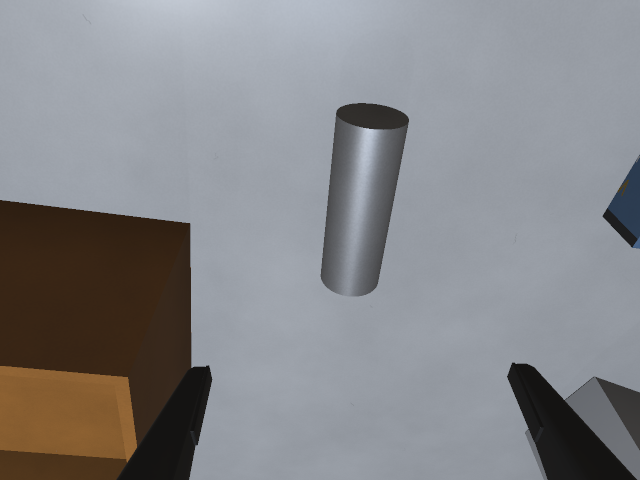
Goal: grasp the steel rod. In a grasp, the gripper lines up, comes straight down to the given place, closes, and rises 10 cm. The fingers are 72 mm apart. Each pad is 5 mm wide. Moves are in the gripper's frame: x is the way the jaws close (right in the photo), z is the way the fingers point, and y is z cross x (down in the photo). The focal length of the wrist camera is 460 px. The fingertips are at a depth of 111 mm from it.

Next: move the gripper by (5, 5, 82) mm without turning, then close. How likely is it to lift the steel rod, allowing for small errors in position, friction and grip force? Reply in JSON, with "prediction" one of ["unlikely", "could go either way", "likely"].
{"prediction": "could go either way"}

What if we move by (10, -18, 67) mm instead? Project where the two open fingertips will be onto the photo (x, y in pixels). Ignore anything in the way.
(271, 176) and (484, 175)

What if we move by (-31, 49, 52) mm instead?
(173, 347) and (356, 346)

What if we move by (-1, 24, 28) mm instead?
(235, 350) and (460, 348)

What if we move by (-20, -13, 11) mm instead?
(129, 300) and (424, 298)

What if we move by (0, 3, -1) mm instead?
(211, 383) and (508, 380)

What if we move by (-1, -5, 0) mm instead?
(202, 358) and (508, 355)
